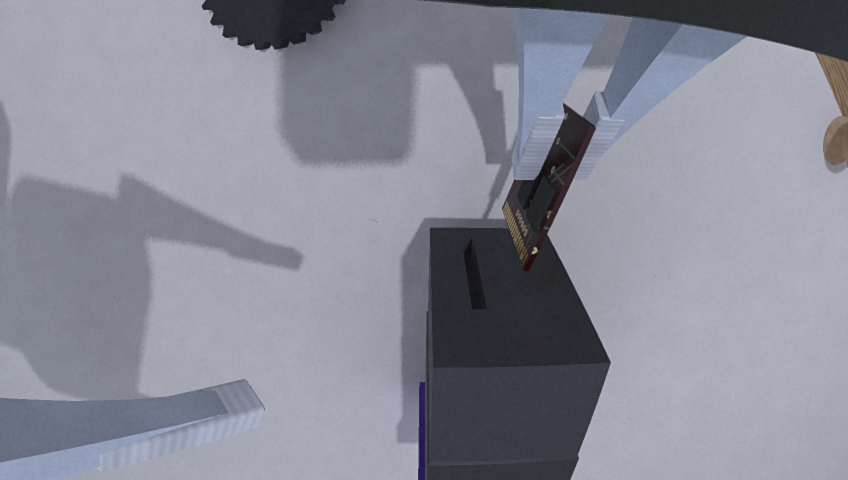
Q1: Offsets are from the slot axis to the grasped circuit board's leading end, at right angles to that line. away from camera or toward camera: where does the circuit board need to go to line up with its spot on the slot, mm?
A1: toward camera, 9.1 mm
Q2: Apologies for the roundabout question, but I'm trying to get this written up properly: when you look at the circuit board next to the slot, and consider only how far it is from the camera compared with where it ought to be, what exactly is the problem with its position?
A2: It's too far from the camera
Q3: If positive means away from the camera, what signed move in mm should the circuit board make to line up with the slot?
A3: -9.1 mm
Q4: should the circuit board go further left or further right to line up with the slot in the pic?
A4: further left
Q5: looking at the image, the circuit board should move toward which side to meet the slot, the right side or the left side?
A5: the left side
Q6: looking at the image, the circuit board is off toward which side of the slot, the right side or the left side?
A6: the right side
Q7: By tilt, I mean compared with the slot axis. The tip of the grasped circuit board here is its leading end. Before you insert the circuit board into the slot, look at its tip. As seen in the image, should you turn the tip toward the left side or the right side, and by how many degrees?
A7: The right side, 17 degrees
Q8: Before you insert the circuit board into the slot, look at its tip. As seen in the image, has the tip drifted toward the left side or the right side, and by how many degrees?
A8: The left side, 17 degrees
